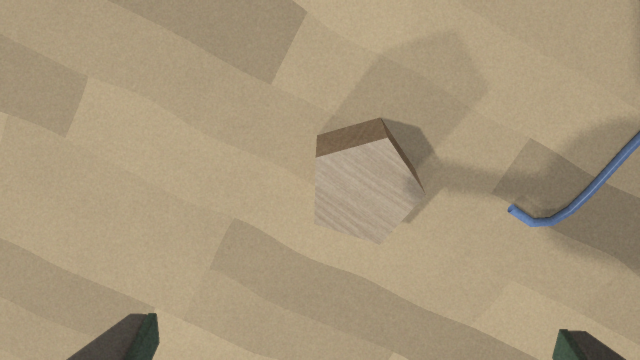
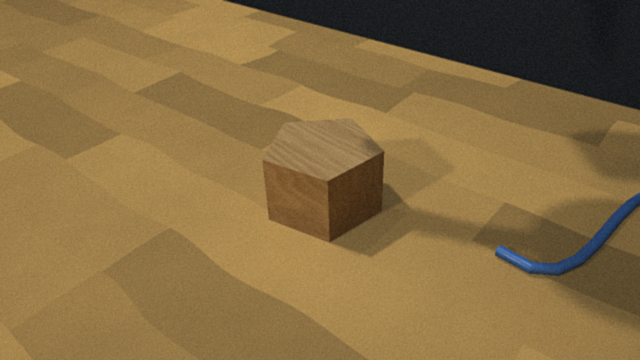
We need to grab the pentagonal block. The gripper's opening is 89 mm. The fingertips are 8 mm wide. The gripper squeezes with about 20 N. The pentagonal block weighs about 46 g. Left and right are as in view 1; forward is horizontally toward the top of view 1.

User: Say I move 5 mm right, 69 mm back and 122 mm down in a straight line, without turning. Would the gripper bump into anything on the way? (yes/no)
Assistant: no
